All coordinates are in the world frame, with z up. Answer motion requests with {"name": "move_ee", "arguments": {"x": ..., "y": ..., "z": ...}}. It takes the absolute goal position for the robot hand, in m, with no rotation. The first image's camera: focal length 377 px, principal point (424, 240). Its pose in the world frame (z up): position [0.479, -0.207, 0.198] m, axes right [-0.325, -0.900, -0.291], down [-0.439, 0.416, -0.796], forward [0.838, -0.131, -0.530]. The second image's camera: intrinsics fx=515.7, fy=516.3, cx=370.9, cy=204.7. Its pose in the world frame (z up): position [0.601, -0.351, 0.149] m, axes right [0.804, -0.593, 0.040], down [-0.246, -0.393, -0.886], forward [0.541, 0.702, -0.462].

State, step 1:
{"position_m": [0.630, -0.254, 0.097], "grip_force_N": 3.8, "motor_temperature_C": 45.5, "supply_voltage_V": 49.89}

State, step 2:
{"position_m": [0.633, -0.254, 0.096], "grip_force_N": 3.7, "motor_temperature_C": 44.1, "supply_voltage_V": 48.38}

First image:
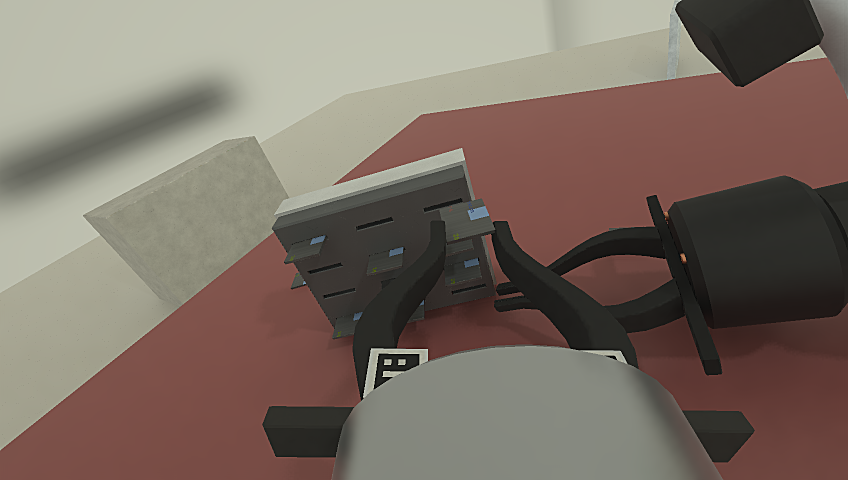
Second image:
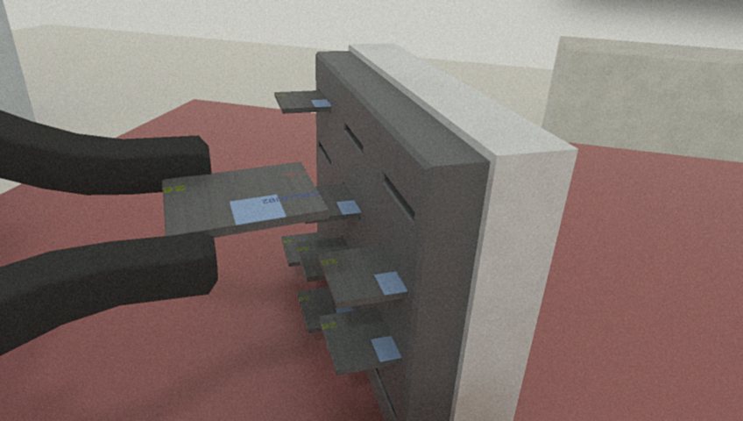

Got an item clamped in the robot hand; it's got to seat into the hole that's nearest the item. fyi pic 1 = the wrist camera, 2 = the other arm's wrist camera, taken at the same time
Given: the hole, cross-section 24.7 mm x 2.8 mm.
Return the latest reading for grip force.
3.7 N
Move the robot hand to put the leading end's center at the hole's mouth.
{"name": "move_ee", "arguments": {"x": 0.660, "y": -0.251, "z": 0.085}}
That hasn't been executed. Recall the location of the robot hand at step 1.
[0.630, -0.254, 0.097]
